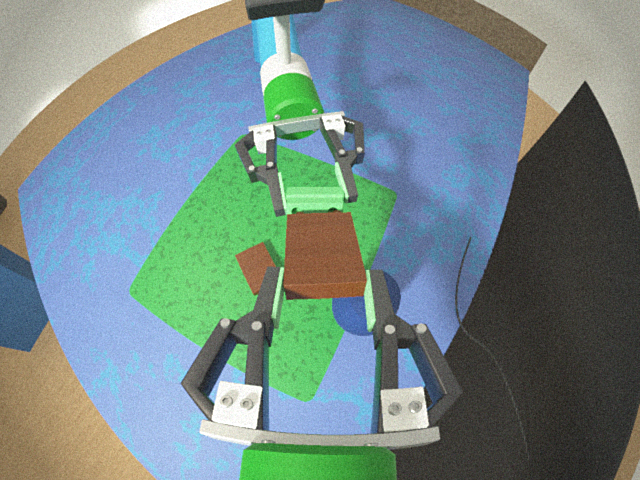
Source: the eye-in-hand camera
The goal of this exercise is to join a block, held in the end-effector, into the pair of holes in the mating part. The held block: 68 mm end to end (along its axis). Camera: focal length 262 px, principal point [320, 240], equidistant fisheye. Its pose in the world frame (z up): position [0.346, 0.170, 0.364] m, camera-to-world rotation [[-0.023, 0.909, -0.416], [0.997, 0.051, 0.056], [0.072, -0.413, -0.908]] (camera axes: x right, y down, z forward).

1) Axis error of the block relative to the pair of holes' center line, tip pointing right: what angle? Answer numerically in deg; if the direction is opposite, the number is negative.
-3
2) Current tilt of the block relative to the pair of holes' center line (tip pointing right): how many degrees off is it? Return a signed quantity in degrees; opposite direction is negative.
-3
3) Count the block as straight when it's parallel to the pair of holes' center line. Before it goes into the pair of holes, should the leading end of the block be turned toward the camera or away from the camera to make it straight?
away
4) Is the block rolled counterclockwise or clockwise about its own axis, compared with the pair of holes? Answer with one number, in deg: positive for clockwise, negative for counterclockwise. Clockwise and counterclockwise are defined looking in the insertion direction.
0
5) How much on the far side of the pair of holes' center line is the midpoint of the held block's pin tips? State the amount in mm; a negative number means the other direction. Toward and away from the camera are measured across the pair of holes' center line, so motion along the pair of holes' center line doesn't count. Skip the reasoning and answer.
0.1
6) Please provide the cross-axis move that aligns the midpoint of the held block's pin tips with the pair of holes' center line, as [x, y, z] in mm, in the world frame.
[0.0, -2.6, -0.1]
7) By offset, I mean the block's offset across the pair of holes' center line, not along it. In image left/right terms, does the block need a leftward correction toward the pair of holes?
Yes
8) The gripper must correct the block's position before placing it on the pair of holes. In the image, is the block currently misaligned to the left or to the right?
To the right
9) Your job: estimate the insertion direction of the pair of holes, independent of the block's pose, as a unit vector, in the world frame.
[-0.90, 0.00, -0.44]
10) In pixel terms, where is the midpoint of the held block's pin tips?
[318, 213]
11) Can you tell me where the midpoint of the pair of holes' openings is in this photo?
[314, 211]
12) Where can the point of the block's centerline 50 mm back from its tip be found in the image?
[323, 266]
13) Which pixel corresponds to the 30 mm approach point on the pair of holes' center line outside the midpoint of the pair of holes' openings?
[314, 238]
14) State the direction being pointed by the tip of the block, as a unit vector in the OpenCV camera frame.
[-0.06, -0.68, 0.73]
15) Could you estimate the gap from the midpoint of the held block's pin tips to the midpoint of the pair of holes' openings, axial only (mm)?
2.4 mm
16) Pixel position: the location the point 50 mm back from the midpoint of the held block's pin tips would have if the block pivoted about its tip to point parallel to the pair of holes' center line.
[318, 263]
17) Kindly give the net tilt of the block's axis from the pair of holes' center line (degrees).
4°
